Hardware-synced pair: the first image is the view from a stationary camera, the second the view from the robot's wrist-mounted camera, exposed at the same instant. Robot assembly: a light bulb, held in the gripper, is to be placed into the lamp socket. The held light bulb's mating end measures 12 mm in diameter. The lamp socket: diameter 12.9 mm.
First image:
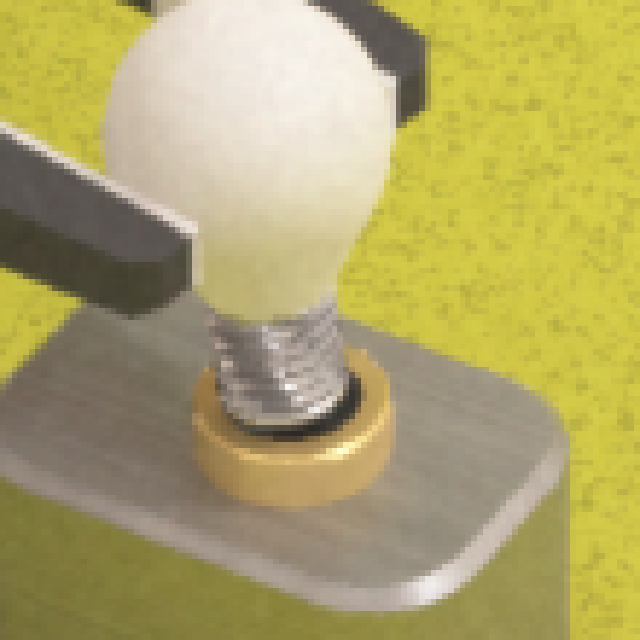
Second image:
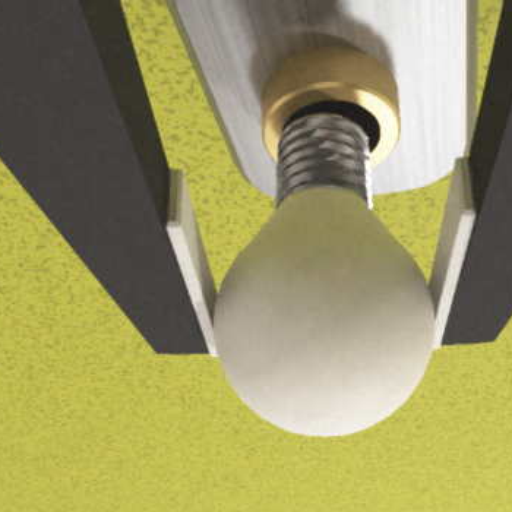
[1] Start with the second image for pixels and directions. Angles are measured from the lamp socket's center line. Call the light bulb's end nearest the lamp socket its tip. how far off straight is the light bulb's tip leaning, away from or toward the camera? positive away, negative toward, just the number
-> +5°
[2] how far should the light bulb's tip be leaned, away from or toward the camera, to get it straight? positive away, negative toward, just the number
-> -5°
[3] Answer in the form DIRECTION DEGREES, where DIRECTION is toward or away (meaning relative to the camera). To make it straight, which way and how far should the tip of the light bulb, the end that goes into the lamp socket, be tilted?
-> toward 5
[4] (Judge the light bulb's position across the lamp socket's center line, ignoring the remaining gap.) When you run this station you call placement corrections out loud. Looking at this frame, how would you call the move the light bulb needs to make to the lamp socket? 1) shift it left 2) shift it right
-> 2
